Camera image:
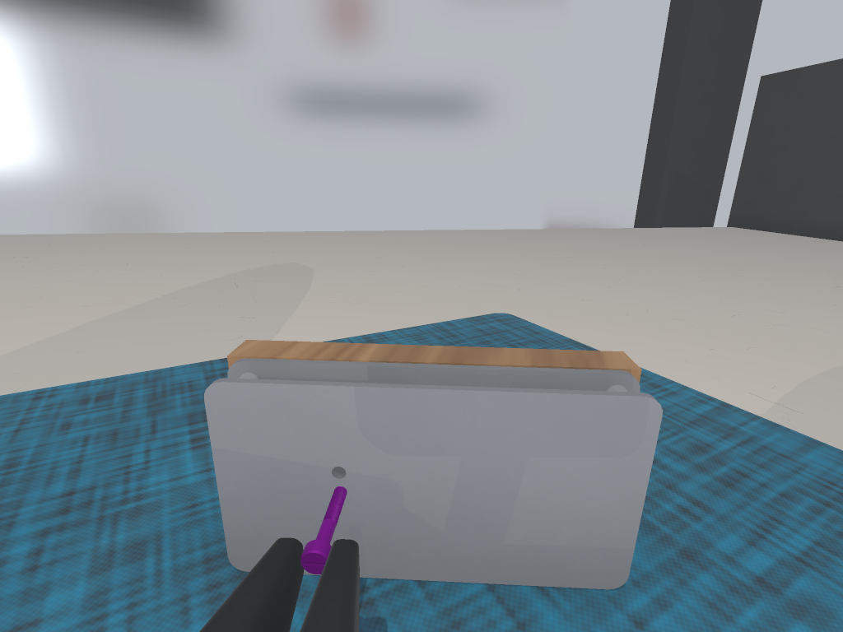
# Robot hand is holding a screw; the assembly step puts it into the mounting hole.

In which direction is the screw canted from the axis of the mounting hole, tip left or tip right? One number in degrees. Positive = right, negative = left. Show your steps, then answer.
Tip at (340, 491)
10 mm back along its center line: (328, 525)
If it were straight, that would be at (329, 525)
The difference has a component of 1.2 px left
At about 5.02 px/mm, that's 1.2 / 5.02 = 0.2 mm
Its tail end leans asin(0.2 / 10) = 1° that way, so its tip points right
So: +1
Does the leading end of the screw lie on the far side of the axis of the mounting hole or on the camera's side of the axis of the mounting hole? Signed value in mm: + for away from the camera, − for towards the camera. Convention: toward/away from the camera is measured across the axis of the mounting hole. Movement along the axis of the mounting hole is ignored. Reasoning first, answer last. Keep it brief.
Tip at (340, 491), mounting hole at (338, 472)
Gap along the axis ≈ 6.3 mm
Pushed straight in, it lands at (346, 472)
Its miss has a component of 2.1 px towards the camera
Scale that way ≈ 3.55 px/mm
Offset = 2.1 / 3.55 = 0.6 mm
So: -0.6
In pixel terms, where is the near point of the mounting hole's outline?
(340, 466)
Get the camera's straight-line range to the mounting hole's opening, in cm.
11.2 cm
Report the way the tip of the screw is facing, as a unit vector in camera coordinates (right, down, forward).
[0.07, -0.32, 0.95]
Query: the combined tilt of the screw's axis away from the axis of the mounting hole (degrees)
2°
